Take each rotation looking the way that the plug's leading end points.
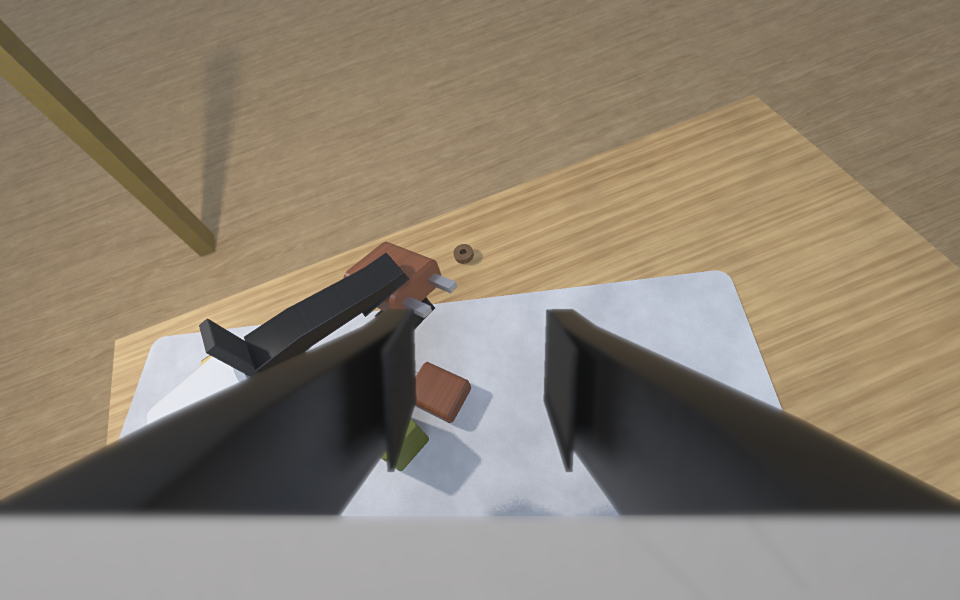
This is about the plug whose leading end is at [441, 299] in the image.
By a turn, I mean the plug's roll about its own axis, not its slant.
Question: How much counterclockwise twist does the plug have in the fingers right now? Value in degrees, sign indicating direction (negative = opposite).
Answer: 16
